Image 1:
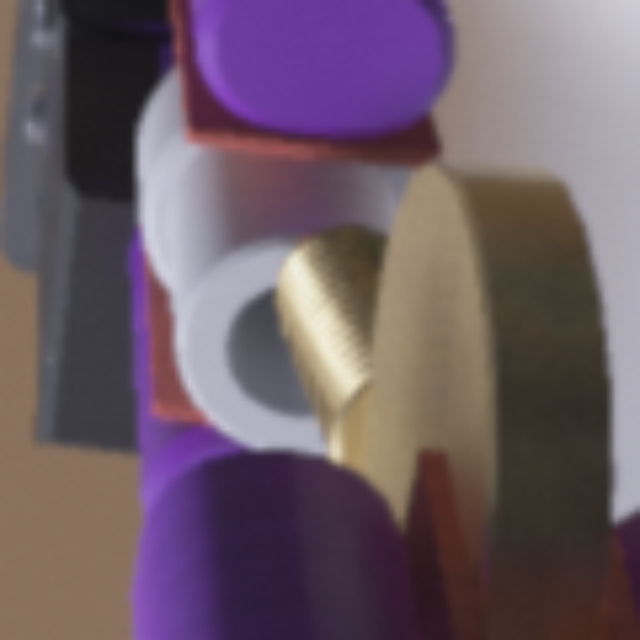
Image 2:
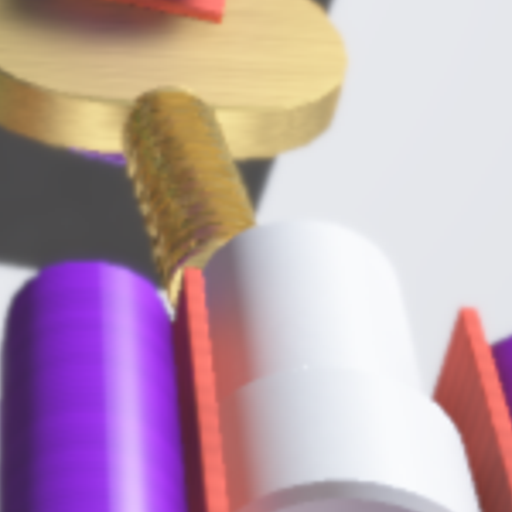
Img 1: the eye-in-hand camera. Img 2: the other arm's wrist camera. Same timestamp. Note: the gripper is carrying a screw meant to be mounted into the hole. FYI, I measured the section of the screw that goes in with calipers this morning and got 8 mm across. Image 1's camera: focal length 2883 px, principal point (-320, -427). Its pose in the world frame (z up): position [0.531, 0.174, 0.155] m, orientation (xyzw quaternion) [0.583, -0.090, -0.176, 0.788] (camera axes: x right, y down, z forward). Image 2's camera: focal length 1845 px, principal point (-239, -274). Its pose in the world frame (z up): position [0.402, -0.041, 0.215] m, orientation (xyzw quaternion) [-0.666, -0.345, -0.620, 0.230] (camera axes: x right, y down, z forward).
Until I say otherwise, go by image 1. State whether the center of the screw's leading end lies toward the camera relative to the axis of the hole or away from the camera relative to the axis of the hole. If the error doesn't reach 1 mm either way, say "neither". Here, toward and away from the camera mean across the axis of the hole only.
toward

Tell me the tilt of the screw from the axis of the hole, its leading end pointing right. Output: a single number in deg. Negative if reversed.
-5

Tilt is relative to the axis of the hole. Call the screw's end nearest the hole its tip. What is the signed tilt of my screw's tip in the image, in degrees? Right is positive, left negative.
-5°

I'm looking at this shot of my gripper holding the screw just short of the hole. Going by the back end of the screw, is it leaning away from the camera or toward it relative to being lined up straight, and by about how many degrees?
Toward the camera, 7°

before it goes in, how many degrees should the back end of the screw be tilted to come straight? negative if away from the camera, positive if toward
-7°
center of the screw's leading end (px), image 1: (348, 291)
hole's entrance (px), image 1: (302, 350)
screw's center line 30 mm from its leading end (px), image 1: (465, 557)
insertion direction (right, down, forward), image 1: [0.13, -0.26, 0.96]
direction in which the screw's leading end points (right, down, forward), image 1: [0.06, -0.14, 0.99]
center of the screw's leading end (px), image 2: (222, 288)
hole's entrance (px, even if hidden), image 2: (295, 291)
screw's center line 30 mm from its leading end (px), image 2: (140, 46)
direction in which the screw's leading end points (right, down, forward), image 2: [0.00, 0.40, -0.91]
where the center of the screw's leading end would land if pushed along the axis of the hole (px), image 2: (224, 301)
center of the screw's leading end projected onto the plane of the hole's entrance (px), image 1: (345, 279)

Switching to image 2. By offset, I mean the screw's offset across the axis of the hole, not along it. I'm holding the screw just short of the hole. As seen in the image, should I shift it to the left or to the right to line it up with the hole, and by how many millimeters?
To the right, 5 mm

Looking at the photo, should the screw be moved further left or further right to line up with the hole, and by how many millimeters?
Further right, 5 mm
